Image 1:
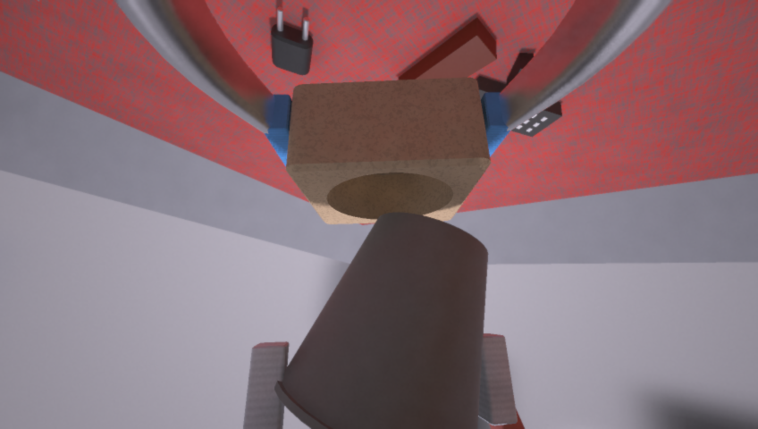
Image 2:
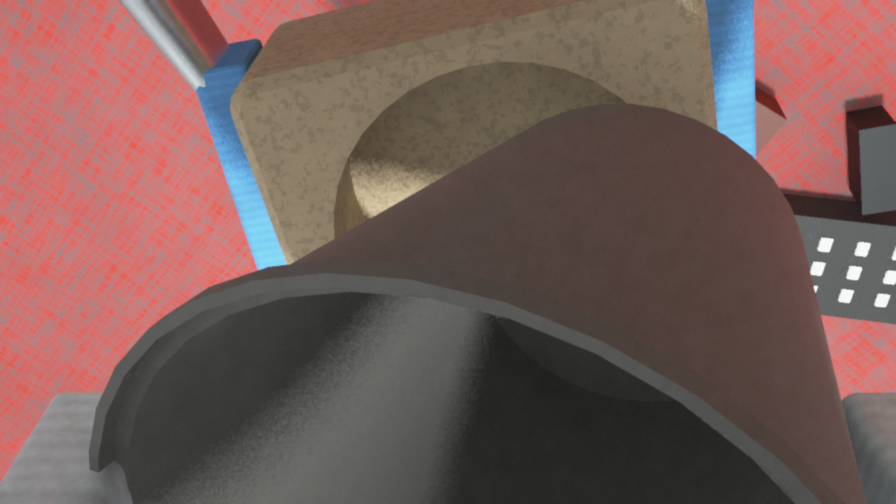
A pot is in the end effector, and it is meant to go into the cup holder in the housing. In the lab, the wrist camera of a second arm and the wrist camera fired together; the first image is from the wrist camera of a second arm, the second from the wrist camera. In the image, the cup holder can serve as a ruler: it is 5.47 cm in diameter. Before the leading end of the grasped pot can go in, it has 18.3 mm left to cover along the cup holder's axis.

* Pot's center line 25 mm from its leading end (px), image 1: (410, 298)
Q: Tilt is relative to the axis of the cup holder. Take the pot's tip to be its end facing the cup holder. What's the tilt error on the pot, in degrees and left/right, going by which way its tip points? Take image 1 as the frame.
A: 21° right
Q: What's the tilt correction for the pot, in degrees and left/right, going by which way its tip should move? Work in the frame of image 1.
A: 21° left
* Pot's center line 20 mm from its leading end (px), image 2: (588, 342)
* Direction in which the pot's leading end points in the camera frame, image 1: [0.35, -0.87, 0.35]
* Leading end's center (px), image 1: (429, 240)
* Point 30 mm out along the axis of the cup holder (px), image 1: (392, 269)
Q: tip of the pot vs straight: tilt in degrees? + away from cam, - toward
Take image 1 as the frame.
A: +6°
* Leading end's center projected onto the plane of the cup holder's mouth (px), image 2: (604, 207)
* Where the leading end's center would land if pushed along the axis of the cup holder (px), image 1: (426, 199)
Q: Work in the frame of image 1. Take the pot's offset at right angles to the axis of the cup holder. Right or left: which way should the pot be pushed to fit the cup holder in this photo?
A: It should be pushed to the left.
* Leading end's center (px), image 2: (624, 265)
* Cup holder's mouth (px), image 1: (389, 201)
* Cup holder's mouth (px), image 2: (504, 229)
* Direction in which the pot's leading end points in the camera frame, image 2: [0.38, -0.47, 0.80]
